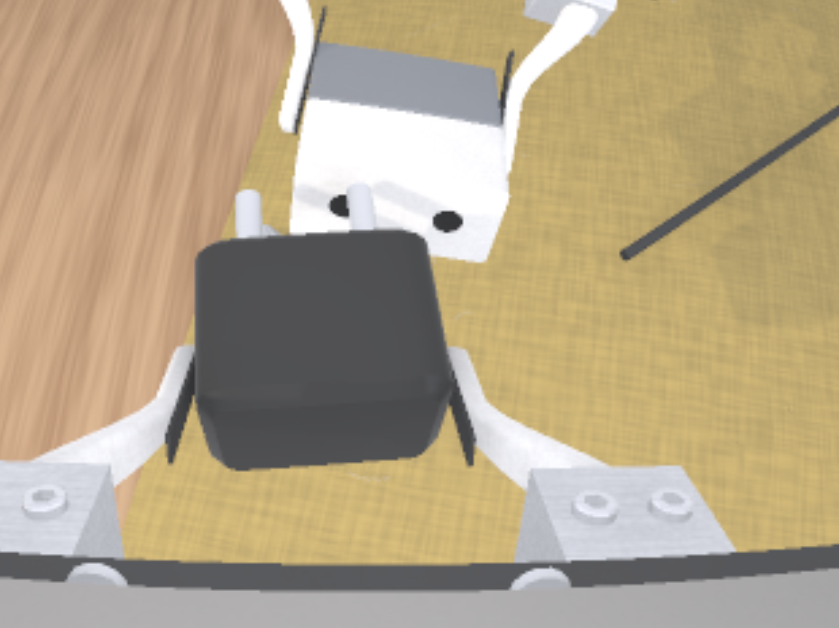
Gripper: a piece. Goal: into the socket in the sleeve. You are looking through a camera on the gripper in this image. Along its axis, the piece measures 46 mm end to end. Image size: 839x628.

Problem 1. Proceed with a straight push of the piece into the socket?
No. Tilt the piece's tail end 10 degrees to the left and 5 degrees nearer to the camera, pivoting on its leading end. Twist it 5 degrees clockwise, as seen from its tail end. Shift the piece 16.6 mm to the right and 7.1 mm further from the camera. Then slide it straight in.
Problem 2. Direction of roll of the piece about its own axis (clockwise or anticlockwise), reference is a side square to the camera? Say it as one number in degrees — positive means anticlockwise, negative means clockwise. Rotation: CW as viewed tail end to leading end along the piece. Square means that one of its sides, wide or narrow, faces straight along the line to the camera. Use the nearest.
-3
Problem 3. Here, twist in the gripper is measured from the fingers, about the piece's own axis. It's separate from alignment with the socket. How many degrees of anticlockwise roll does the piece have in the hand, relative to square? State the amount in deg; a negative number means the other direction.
0
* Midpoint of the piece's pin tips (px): x=303, y=192
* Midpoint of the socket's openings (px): x=396, y=213
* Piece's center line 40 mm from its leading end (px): x=323, y=401
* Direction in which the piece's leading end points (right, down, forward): [-0.07, -0.89, 0.46]
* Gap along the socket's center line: 4.3 mm
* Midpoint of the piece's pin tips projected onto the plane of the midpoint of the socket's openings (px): x=305, y=175
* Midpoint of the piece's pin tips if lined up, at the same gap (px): x=395, y=230
